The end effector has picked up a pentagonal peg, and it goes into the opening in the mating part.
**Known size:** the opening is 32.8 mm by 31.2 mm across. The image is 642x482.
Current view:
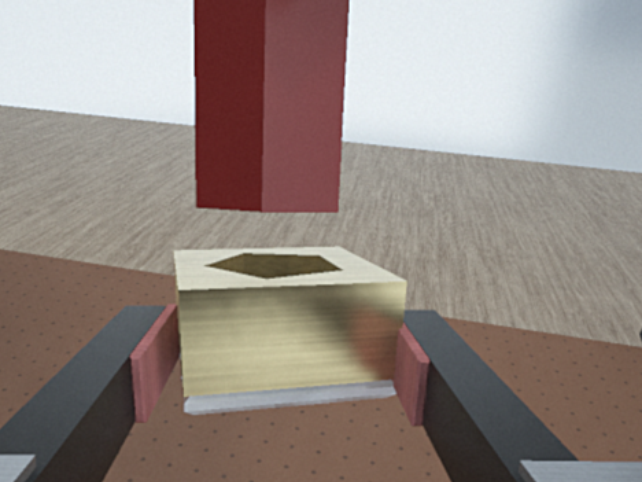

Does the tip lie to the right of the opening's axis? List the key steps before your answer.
Tip at (268, 209), opening at (275, 263)
Gap along the axis ≈ 12.5 mm
Pushed straight in, it lands at (268, 262)
Its miss has a component of 7.2 px to the left
Scale that way ≈ 4.14 px/mm
Offset = 7.2 / 4.14 = 1.7 mm
Answer: no
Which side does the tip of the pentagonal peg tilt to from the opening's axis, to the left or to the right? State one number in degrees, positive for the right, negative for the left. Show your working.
Tip at (268, 209)
30 mm back along its center line: (271, 70)
If it were straight, that would be at (268, 68)
The difference has a component of 2.5 px to the right
At about 4.56 px/mm, that's 2.5 / 4.56 = 0.5 mm
Its tail end leans asin(0.5 / 30) = 1° that way, so its tip points to the left
Answer: -1
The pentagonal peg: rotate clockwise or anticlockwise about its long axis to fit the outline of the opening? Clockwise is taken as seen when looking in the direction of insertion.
clockwise
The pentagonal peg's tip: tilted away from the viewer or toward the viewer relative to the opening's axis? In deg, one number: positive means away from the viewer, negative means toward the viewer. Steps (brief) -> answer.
If it were straight, the pentagonal peg would be seen about 85° from end-on
It's seen about 88° from end-on
Its tail end leans 88 - 85 = 3° away from the viewer, so its tip points toward the viewer
Answer: -3
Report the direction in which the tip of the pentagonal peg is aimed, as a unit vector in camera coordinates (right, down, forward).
[-0.03, 0.97, 0.26]
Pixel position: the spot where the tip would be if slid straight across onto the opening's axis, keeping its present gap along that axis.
(275, 210)
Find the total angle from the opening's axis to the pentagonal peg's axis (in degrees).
3°
